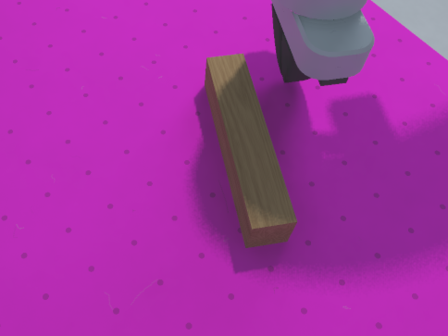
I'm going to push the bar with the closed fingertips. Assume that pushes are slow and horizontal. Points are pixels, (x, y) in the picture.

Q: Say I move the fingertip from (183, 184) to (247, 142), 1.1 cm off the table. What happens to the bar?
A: It slides along with almost no turn.
